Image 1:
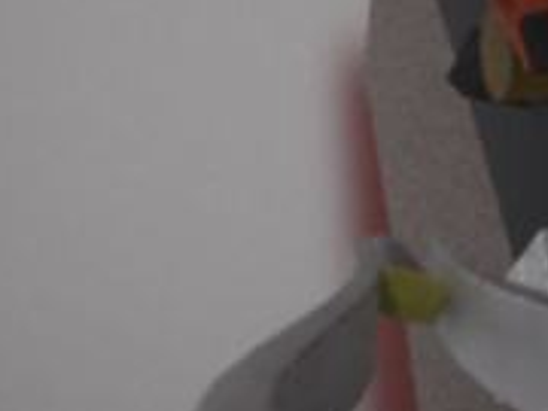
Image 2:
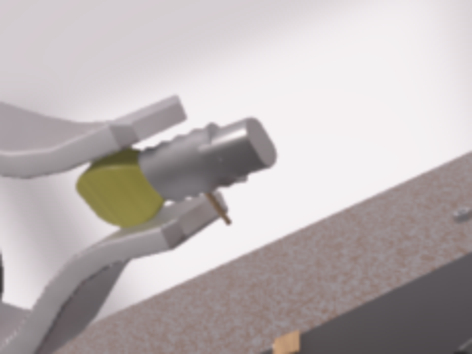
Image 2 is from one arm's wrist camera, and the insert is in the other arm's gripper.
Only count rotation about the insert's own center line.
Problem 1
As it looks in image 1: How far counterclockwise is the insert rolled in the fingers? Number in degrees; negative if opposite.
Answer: -16
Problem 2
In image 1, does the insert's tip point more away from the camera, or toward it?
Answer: away
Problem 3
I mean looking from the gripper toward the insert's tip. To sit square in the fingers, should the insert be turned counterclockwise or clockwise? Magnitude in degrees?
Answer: 16° counterclockwise
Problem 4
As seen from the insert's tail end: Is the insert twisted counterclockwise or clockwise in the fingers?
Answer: clockwise
